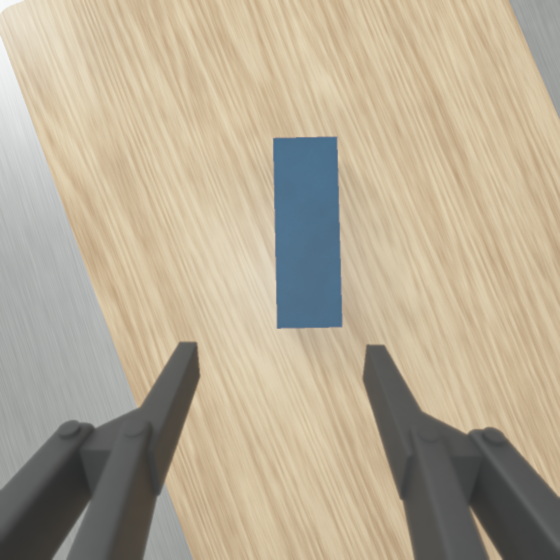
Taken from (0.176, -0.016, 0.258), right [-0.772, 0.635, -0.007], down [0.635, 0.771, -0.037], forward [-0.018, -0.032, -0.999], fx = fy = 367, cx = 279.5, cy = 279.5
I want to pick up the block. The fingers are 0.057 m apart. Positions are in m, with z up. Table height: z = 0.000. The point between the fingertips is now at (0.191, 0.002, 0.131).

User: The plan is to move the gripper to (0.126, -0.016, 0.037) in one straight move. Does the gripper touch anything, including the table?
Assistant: No
